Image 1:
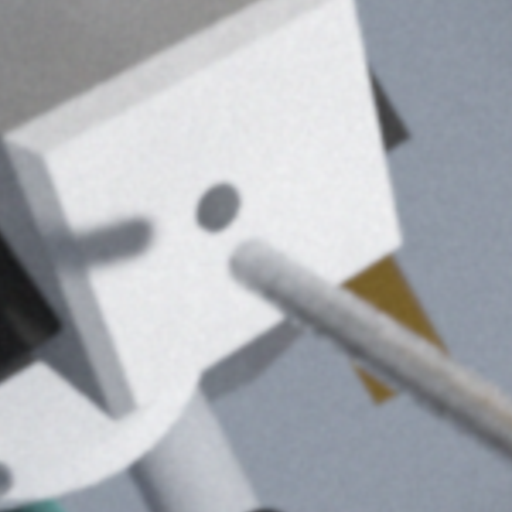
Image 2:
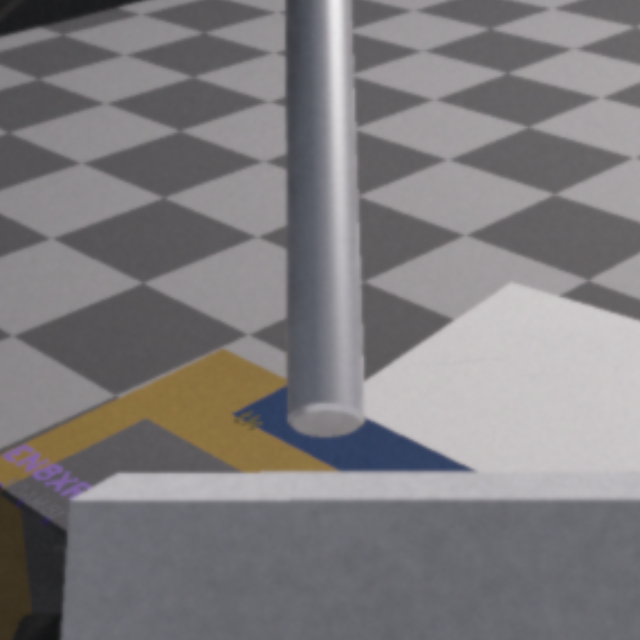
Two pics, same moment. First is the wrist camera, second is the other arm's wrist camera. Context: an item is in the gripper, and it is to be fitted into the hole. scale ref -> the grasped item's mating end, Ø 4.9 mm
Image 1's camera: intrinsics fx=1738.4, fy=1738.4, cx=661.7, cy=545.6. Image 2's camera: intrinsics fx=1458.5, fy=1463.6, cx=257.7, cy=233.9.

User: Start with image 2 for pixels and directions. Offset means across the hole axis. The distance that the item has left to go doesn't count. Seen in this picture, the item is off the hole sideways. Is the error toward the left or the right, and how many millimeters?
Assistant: Toward the left, 3.2 mm
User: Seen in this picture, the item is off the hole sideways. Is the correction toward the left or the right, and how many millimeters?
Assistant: Toward the right, 3.2 mm
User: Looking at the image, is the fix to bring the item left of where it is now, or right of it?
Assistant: The fix is to bring it right.
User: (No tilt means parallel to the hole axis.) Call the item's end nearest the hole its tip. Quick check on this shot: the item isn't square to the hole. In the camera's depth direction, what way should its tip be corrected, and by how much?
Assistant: Away from the camera, 2.1°
